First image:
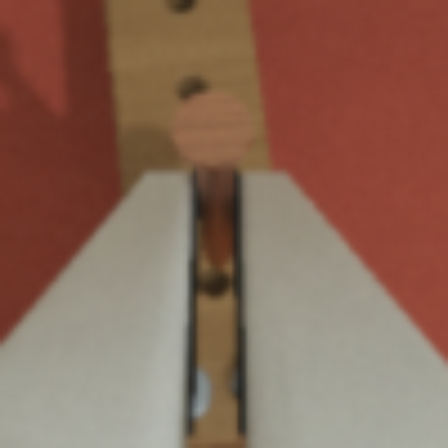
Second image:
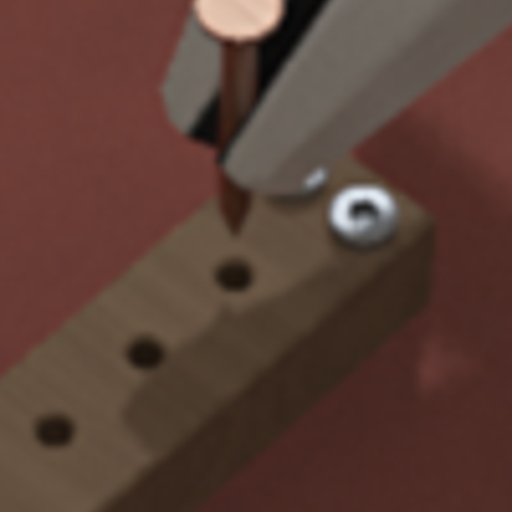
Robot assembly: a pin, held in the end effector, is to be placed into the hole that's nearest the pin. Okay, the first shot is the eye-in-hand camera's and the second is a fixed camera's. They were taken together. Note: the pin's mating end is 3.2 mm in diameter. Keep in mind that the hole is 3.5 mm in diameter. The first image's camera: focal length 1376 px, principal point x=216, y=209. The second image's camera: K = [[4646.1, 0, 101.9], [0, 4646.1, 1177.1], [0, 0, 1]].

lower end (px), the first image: x=219, y=269
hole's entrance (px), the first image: x=214, y=280
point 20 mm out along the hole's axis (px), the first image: x=213, y=208
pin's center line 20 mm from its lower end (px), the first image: x=215, y=188
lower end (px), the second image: x=234, y=236
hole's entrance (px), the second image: x=234, y=275
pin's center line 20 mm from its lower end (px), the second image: x=237, y=95
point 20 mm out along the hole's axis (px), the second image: x=237, y=131
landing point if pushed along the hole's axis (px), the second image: x=234, y=269
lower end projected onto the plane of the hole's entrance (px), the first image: x=219, y=284

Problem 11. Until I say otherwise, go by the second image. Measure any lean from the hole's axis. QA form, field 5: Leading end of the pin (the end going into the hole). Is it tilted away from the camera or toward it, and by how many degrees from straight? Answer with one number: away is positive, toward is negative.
2°

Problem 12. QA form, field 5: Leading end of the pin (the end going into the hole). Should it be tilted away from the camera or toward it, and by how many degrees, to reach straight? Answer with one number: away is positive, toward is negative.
-2°
